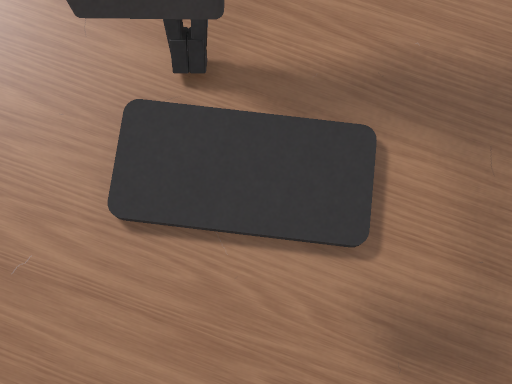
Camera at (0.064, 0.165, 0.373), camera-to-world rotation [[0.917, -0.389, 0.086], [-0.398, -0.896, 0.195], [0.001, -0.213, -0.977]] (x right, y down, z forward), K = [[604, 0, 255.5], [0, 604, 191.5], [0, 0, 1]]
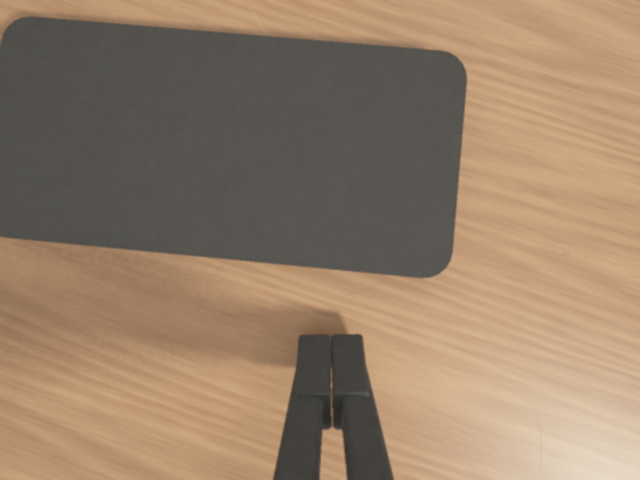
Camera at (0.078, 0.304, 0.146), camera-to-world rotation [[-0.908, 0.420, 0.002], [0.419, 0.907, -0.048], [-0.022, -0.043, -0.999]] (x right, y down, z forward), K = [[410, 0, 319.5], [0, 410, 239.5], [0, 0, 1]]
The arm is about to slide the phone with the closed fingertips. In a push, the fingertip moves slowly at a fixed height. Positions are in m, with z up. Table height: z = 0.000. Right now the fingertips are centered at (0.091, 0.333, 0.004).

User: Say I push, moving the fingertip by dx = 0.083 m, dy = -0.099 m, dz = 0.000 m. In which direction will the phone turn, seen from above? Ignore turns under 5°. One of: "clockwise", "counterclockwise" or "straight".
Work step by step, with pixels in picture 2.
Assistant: The push goes from (330, 351) to (1, 191).
In picture 2, it goes mostly left.
The center of mass is at (225, 147).
The push's line passes below the center of mass.
Pushing left, below the center of mass, turns it clockwise.
Answer: clockwise
